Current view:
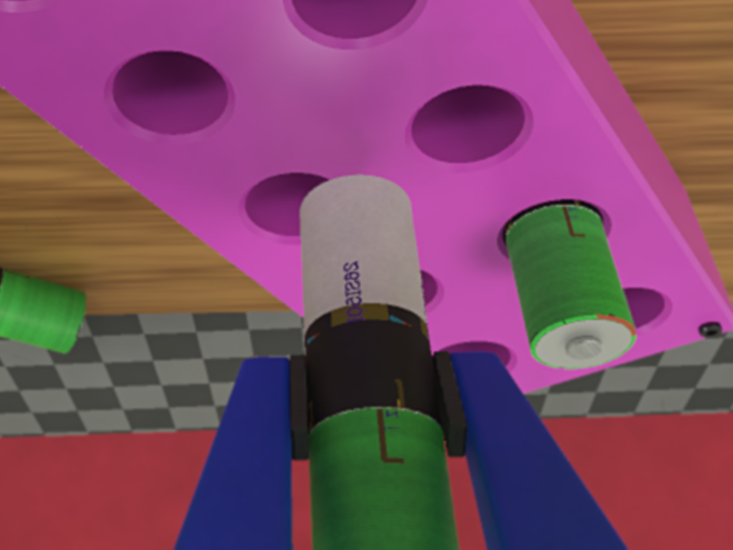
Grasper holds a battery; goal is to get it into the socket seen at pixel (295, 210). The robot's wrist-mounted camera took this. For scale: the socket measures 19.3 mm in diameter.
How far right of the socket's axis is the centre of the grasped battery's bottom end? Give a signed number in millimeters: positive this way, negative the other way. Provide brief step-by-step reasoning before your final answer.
Leading end at (355, 209), socket at (295, 210)
Gap along the axis ≈ 13.8 mm
Pushed straight in, it lands at (349, 148)
Its miss has a component of 57.6 px right
Scale that way ≈ 5.49 px/mm
Offset = 57.6 / 5.49 = 10.5 mm
So: 10.5
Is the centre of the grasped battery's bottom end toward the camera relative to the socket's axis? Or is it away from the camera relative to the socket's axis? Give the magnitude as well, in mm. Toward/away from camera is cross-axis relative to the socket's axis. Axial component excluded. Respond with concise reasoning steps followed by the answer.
Leading end at (355, 209), socket at (295, 210)
Gap along the axis ≈ 13.8 mm
Pushed straight in, it lands at (349, 148)
Its miss has a component of 58.3 px toward the camera
Scale that way ≈ 3.58 px/mm
Offset = 58.3 / 3.58 = 16.3 mm
So: toward, 16.3 mm
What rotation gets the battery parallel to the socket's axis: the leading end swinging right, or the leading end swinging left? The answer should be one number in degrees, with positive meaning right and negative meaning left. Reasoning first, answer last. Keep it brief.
Leading end at (355, 209)
50 mm back along its center line: (381, 509)
If it were straight, that would be at (381, 510)
The difference has a component of 0.0 px left
At about 7.79 px/mm, that's 0.0 / 7.79 = 0.0 mm
Its back end leans asin(0.0 / 50) = 0° that way
So: 0
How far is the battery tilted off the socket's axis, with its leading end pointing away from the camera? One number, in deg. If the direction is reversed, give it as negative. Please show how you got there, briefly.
Leading end at (355, 209)
50 mm back along its center line: (381, 509)
If it were straight, that would be at (381, 510)
The difference has a component of 1.1 px toward the camera
At about 2.95 px/mm, that's 1.1 / 2.95 = 0.4 mm
Its back end leans asin(0.4 / 50) = 0° that way
So: 0
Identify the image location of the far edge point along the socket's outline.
(298, 241)
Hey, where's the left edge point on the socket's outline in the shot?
(244, 213)
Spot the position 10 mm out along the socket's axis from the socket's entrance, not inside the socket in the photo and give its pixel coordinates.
(296, 253)
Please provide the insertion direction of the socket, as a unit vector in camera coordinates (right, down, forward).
[0.00, -0.75, 0.66]
